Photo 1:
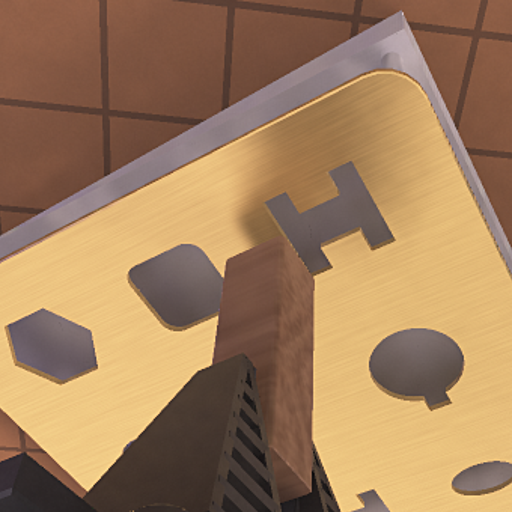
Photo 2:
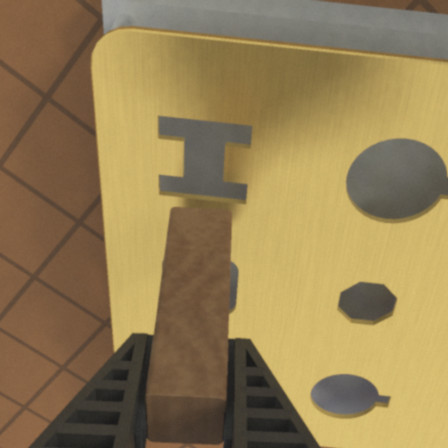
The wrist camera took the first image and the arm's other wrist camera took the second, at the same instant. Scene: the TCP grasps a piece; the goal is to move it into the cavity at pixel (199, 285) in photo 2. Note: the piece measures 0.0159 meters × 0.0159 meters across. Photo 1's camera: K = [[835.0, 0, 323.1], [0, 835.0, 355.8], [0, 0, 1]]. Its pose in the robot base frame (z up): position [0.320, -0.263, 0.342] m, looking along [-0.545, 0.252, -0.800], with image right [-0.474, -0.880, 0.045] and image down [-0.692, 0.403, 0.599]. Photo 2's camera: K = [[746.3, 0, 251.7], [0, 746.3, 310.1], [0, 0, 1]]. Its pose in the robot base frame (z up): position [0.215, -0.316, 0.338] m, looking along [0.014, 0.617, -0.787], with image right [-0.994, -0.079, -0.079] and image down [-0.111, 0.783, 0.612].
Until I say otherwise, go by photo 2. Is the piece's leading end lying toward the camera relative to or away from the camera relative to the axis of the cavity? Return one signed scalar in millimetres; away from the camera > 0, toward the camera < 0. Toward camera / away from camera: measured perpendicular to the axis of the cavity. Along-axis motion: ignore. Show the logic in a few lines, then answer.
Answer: Photo 2: tip at (200, 232), cavity at (199, 285)
Photo 1: tip at (270, 271), cavity at (181, 289)
Let g be the gap along the axis, d the offset away from photo 2's camera, and s the offset to the right in photo 2
s ≈ -2.9 mm
In photo 2 it looks -13.6 mm out along the axis: 0.67 g + 0.74 d + 0.01 s = -13.6
In photo 1 it looks 18.4 mm across the axis (right is positive): -0.77 d + 0.63 s = 18.4
Solving: g = 8.8 mm, d = -26.3 mm
So: -26.3
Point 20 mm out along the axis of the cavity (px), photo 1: (167, 338)
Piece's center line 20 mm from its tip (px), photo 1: (266, 328)
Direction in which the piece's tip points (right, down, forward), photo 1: [0.00, -0.69, 0.72]
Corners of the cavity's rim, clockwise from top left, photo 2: (161, 251), (239, 260), (235, 316), (162, 308)
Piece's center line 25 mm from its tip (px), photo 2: (195, 297)
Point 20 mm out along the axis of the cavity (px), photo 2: (189, 333)
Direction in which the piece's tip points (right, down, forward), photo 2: [0.00, -0.69, 0.72]
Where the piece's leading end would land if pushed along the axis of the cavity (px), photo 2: (205, 212)
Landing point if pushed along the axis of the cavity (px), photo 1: (273, 251)
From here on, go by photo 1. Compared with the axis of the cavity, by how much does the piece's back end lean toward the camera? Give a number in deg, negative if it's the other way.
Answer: -4
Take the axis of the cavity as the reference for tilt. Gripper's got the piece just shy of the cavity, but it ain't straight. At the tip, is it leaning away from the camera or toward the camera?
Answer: Toward
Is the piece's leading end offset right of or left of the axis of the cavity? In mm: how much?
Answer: 19.9 mm right
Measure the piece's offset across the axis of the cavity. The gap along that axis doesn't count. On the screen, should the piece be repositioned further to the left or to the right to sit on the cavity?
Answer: It should be repositioned further to the left.
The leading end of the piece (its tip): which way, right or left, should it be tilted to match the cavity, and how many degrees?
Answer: Right, 3°
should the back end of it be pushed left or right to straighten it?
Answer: left
